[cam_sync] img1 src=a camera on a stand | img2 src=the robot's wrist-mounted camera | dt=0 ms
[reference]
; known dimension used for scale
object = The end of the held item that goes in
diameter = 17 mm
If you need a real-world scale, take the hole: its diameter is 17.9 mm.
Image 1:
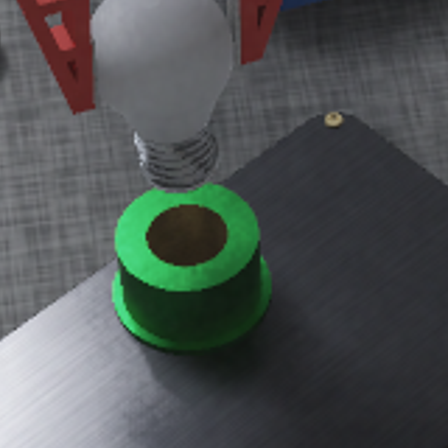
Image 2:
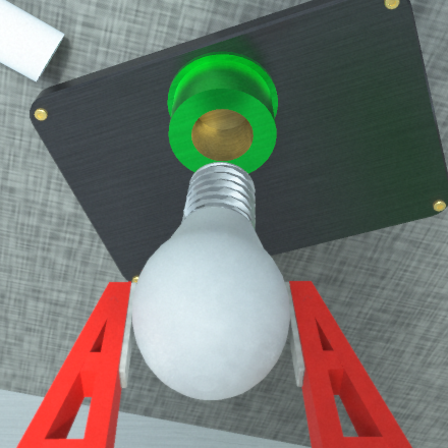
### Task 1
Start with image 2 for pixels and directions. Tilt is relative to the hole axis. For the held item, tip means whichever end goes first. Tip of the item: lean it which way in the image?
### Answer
Left

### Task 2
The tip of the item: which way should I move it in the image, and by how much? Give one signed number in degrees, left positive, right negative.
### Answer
3.1°

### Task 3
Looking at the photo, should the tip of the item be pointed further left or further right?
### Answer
It should be pointed further left.
